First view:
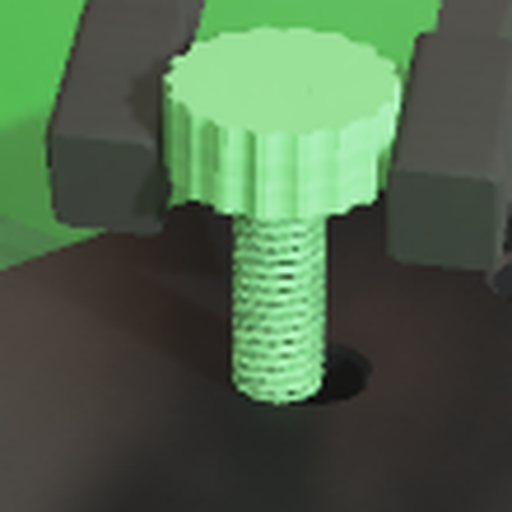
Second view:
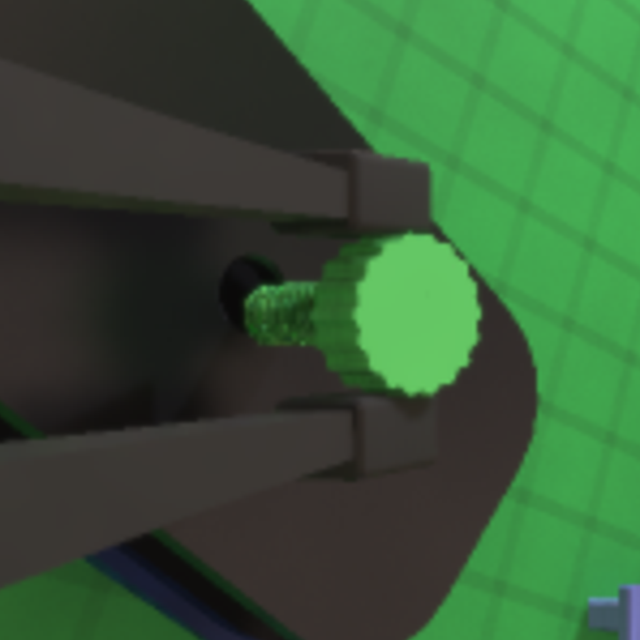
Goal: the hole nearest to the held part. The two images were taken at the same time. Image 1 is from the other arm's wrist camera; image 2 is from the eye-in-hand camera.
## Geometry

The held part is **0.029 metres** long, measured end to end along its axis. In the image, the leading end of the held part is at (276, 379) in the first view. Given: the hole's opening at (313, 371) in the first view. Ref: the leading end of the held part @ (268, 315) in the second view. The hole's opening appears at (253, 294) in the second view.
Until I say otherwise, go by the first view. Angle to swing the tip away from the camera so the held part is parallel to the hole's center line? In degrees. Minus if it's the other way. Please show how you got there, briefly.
Tip at (276, 379)
20 mm back along its center line: (280, 173)
If it were straight, that would be at (282, 174)
The difference has a component of 0.6 px away from the camera
At about 5.92 px/mm, that's 0.6 / 5.92 = 0.1 mm
Its tail end leans asin(0.1 / 20) = 0° that way
Answer: 0

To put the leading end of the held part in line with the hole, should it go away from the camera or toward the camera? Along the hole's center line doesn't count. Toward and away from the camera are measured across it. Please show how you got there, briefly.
The first view: tip at (276, 379), hole at (313, 371)
The second view: tip at (268, 315), hole at (253, 294)
Let g be the gap along the axis, d the offset away from the first view's camera, and s the offset to the right in the first view
s ≈ -3.1 mm
In the first view it looks -0.8 mm out along the axis: 0.85 g + 0.53 d = -0.8
In the second view it looks 1.8 mm out along the axis: 0.58 g - 0.81 d - 0.1 s = 1.8
Solving: g = 0.1 mm, d = -1.7 mm
Answer: away
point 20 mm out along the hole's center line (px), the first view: (319, 167)
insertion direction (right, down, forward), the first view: [-0.01, 0.82, 0.57]
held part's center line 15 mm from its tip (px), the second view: (344, 314)
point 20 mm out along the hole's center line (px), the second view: (356, 290)
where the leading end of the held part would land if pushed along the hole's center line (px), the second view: (268, 315)
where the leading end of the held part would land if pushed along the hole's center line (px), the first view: (276, 381)

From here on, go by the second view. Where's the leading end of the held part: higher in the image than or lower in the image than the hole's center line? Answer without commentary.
lower

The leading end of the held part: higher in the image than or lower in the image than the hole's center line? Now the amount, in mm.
2.8 mm lower
